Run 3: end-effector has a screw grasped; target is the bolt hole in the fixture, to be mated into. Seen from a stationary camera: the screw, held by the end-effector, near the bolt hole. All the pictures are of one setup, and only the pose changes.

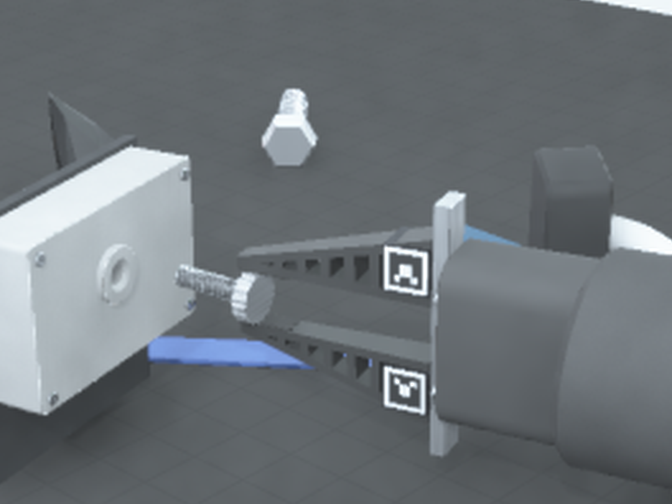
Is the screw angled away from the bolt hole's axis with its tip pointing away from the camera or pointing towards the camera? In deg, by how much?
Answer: Away, 2.0°

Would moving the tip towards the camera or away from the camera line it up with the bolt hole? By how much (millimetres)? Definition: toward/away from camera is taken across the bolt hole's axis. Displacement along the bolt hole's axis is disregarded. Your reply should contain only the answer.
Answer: Towards, 18 mm

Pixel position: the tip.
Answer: (180, 275)

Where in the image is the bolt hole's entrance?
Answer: (120, 275)

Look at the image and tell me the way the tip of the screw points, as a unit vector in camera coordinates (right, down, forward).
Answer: [-0.79, -0.32, 0.53]

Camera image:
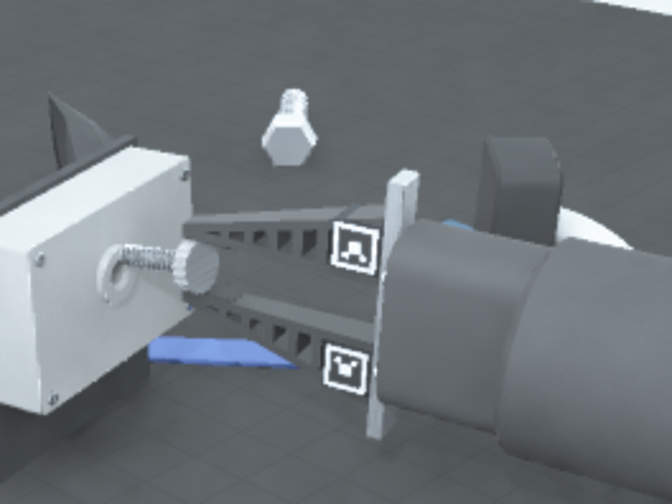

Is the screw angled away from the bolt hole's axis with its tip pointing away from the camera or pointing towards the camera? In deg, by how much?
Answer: Away, 7.6°

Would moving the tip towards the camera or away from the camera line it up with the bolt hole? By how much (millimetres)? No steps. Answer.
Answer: 0 mm

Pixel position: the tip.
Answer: (126, 254)

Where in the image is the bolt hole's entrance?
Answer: (120, 275)

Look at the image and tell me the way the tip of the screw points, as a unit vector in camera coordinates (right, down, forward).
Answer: [-0.75, -0.23, 0.62]

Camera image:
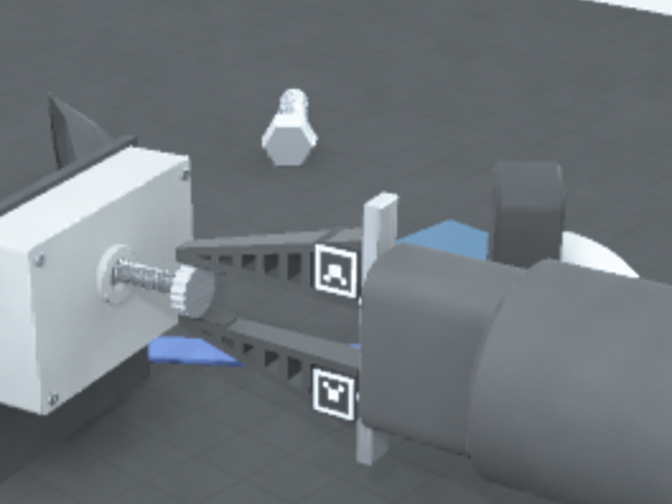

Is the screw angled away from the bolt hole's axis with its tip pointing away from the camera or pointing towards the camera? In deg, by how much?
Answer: Away, 2.1°

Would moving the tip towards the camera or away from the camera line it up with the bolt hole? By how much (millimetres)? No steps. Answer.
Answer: Away, 1 mm

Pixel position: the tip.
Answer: (120, 270)

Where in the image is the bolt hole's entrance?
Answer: (120, 275)

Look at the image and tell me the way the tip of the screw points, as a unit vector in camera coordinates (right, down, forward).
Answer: [-0.79, -0.30, 0.54]

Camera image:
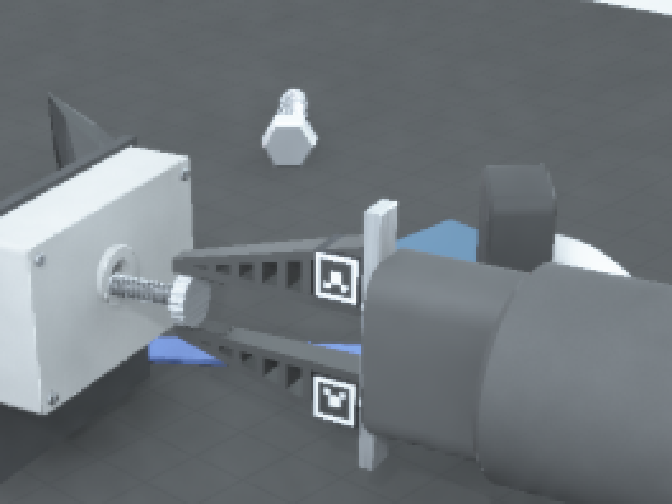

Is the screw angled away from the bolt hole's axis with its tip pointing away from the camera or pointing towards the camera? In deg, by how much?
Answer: Towards, 1.1°

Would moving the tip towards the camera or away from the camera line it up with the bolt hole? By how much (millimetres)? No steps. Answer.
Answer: Away, 3 mm

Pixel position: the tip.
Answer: (113, 284)

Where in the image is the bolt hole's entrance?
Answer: (120, 275)

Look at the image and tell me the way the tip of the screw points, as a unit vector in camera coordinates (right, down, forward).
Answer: [-0.83, -0.24, 0.50]

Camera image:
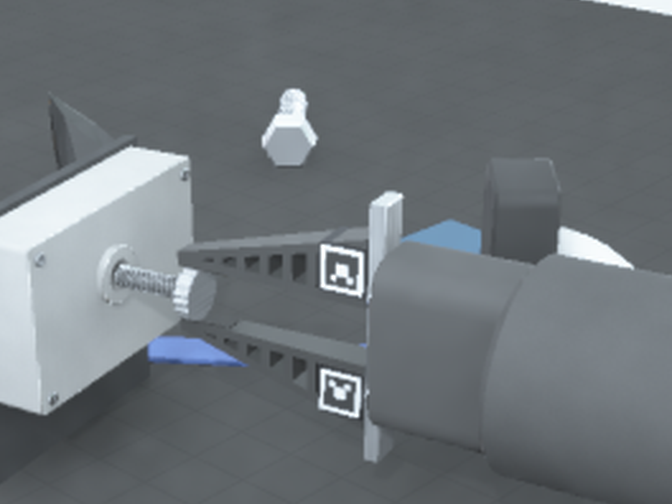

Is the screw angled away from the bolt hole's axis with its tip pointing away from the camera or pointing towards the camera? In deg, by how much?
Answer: 0.0°

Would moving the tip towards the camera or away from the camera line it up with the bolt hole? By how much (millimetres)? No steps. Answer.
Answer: 0 mm

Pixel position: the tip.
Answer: (120, 275)

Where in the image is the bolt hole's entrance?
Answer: (120, 275)

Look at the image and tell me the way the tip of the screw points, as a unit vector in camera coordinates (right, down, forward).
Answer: [-0.82, -0.27, 0.51]

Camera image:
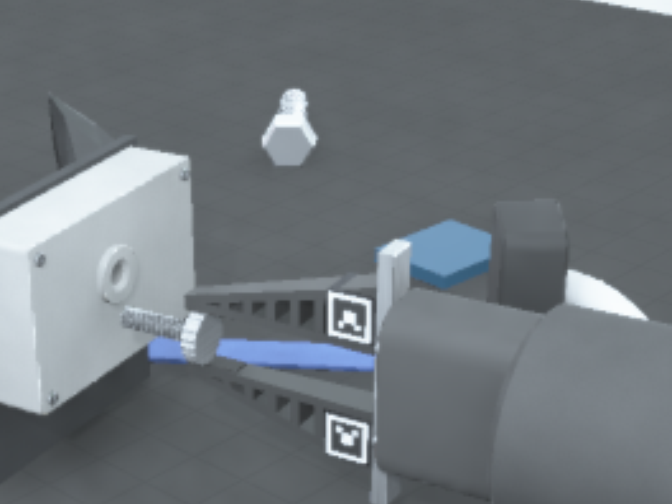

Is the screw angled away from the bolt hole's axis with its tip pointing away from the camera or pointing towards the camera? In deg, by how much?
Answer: Towards, 1.2°

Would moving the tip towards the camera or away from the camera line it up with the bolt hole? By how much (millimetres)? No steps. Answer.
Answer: Away, 1 mm

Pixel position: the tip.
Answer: (126, 316)

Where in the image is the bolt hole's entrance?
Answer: (120, 275)

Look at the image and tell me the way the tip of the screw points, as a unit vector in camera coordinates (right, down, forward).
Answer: [-0.83, -0.28, 0.49]

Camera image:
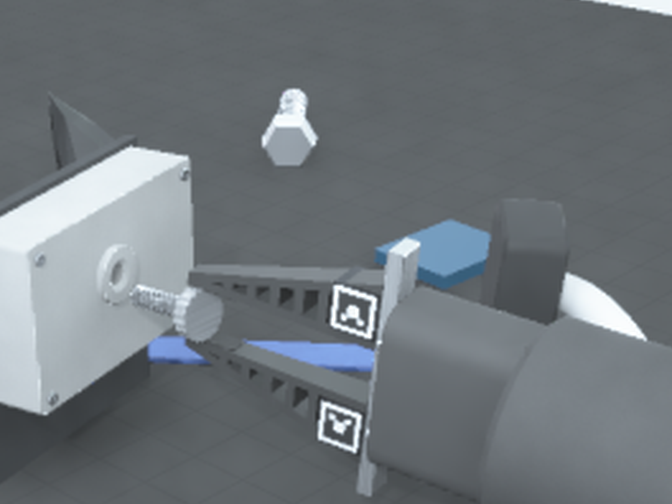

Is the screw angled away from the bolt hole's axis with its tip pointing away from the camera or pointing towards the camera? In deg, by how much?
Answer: Away, 14.0°

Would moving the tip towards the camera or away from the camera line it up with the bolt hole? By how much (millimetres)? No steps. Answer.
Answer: Towards, 10 mm

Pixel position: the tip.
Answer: (138, 295)

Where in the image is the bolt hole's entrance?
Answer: (120, 275)

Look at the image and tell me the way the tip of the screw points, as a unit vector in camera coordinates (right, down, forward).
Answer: [-0.66, -0.30, 0.69]

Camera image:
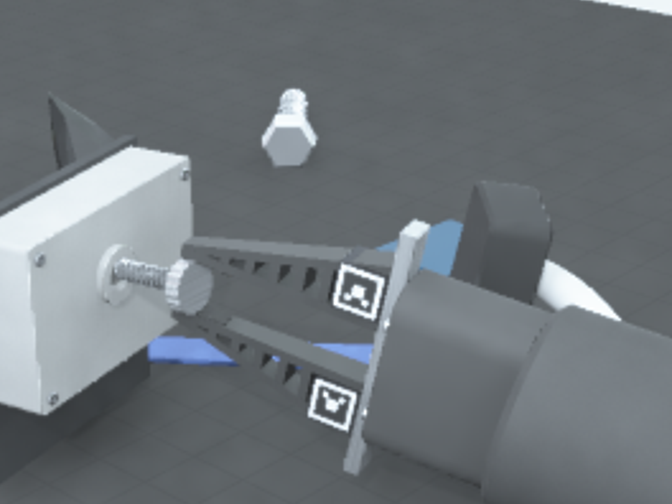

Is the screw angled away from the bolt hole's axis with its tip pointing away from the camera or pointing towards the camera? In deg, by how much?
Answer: Away, 7.9°

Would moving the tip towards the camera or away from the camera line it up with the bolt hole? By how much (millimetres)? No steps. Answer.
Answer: Away, 1 mm

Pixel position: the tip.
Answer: (121, 269)

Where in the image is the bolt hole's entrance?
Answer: (120, 275)

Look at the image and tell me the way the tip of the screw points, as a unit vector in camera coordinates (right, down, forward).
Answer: [-0.73, -0.28, 0.62]
